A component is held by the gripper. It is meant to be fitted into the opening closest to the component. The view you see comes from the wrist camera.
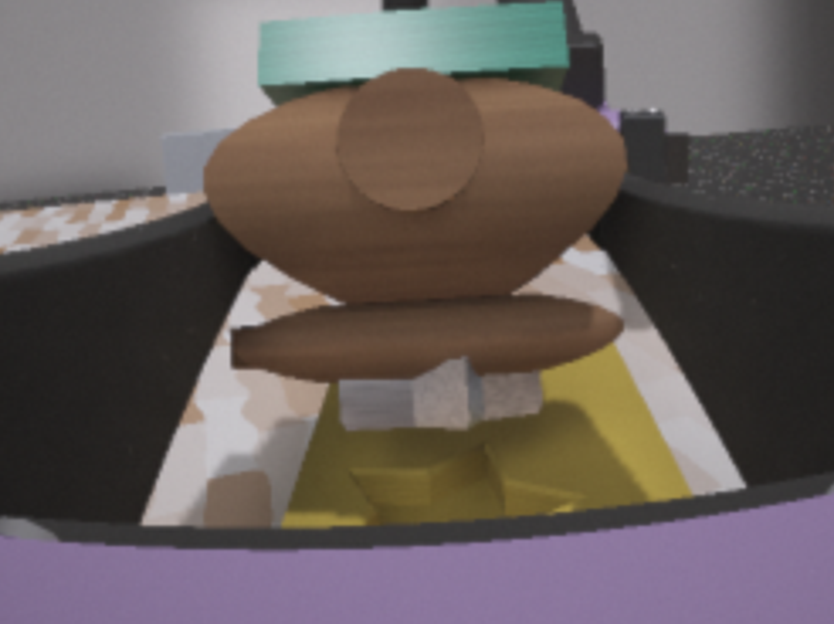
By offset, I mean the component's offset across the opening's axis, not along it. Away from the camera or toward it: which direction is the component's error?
Away from the camera.

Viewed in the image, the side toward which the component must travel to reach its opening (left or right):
Right

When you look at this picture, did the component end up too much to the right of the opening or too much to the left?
left

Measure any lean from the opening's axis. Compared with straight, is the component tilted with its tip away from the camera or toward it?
It's tilted with its tip toward the camera.
